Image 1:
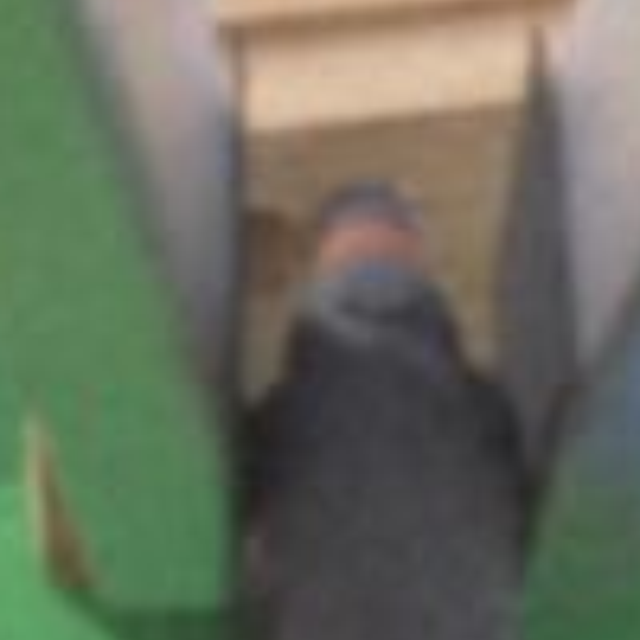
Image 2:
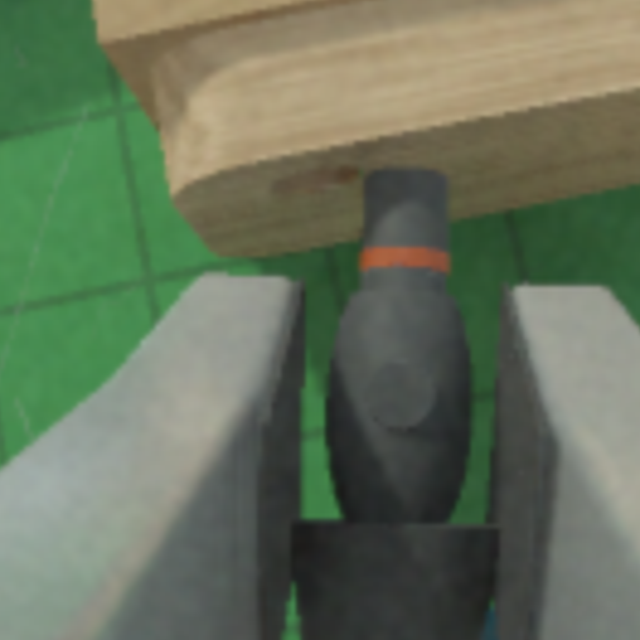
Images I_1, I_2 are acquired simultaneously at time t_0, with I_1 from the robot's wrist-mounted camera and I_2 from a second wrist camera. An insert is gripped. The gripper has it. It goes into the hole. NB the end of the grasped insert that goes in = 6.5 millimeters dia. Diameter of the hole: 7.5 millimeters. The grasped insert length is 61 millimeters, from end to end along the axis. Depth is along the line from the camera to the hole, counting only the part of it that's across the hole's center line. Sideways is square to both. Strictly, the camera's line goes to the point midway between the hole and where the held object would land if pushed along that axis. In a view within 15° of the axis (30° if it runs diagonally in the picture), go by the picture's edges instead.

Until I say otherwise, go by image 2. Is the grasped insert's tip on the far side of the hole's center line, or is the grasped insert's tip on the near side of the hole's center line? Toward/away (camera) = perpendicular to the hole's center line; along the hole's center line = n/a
near side
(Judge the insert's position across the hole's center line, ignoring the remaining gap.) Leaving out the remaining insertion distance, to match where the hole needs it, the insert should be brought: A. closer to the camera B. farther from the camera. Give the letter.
B
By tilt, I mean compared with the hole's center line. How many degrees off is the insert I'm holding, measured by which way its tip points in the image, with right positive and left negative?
13°
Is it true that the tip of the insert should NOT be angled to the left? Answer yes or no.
no
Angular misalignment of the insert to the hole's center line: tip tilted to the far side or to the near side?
far side
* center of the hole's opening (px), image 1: (249, 259)
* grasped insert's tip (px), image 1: (362, 223)
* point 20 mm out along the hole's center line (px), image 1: (328, 440)
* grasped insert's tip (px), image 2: (406, 177)
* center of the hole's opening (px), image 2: (314, 181)
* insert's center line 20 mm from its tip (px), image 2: (398, 439)
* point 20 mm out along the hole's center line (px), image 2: (362, 430)
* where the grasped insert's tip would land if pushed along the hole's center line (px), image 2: (402, 155)
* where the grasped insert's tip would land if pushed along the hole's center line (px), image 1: (355, 209)
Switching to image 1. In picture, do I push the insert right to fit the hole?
No
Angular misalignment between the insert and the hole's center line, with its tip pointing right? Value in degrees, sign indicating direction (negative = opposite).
12
